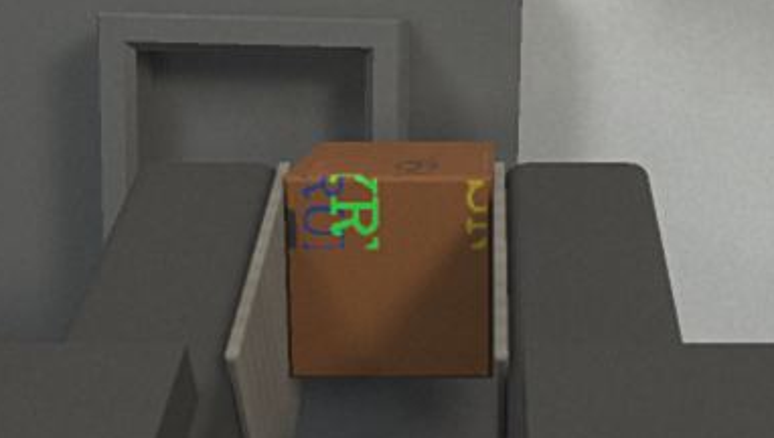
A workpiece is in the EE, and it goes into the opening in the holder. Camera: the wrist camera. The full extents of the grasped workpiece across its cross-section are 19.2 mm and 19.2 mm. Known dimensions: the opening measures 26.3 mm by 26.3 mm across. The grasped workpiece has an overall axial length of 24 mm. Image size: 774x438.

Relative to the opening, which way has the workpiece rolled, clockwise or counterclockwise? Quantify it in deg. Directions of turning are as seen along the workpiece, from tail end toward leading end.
counterclockwise, 1°
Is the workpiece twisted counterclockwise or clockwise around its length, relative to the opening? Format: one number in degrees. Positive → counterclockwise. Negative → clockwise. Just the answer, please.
1
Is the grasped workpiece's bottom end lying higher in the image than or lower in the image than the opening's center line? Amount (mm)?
lower, 6.2 mm
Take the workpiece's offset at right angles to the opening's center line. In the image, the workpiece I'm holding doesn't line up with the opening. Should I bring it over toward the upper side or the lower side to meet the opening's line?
upper
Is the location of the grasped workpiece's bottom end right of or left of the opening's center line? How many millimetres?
right, 18.4 mm
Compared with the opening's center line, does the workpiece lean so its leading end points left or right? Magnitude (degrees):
left, 1°
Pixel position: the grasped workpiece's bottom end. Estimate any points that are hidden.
(409, 224)
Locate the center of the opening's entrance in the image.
(248, 168)
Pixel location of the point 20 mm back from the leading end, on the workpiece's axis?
(393, 268)
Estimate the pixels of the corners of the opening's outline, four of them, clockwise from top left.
(132, 50), (364, 56), (362, 284), (136, 278)
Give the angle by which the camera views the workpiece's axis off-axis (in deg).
13°
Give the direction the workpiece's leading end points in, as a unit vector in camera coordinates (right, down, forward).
[0.00, -0.15, 0.99]
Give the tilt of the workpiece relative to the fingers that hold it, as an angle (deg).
26°
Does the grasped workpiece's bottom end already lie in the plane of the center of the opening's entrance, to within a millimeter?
yes
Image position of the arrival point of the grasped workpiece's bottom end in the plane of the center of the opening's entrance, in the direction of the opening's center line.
(409, 223)
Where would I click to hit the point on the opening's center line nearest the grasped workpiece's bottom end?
(247, 169)
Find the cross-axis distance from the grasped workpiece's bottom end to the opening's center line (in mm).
19.4 mm
